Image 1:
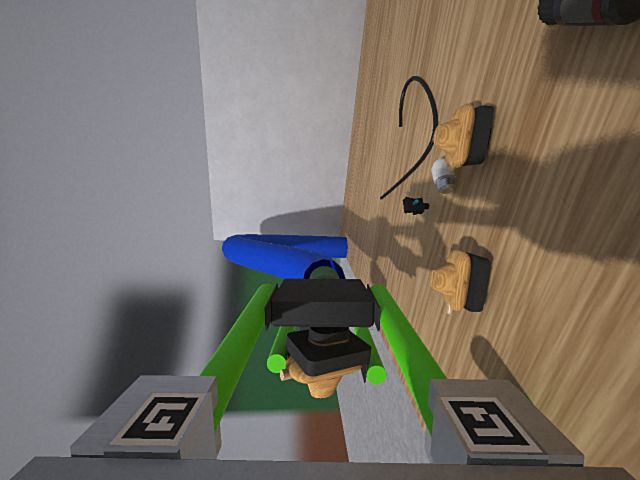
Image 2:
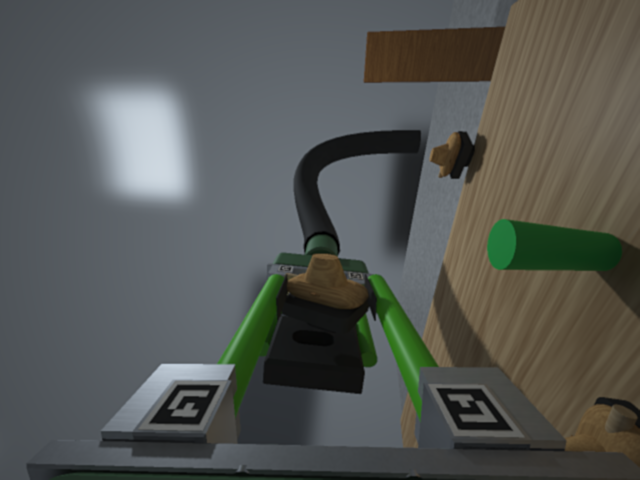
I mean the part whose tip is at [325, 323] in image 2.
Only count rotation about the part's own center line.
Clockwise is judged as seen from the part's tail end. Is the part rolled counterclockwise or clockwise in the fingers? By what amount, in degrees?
Clockwise, 30 degrees
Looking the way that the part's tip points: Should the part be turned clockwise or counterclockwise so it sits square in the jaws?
Counterclockwise
